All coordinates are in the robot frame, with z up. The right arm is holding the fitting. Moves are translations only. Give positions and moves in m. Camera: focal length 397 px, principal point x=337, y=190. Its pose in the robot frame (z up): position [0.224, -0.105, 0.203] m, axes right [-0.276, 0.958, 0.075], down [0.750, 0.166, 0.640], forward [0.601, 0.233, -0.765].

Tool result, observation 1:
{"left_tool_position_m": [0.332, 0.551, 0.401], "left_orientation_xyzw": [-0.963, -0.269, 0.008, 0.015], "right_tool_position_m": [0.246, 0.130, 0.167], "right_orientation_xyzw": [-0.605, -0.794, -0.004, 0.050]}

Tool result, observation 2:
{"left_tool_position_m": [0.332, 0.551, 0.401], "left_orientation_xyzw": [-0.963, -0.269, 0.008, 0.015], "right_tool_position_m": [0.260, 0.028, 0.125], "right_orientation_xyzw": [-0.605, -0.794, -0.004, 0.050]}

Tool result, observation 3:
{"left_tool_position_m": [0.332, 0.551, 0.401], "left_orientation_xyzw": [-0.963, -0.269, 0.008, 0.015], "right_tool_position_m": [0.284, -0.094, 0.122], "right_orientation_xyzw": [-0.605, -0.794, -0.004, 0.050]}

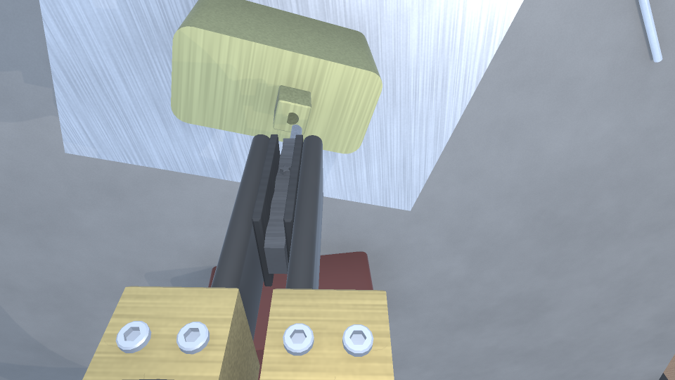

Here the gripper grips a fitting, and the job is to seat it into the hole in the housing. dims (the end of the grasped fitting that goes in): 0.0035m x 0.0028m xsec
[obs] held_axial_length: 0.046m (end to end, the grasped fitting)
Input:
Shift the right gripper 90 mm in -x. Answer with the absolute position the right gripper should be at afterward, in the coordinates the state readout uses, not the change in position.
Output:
[0.194, -0.094, 0.122]

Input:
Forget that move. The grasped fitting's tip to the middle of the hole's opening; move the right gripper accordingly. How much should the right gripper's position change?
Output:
[0.000, -0.001, -0.005]
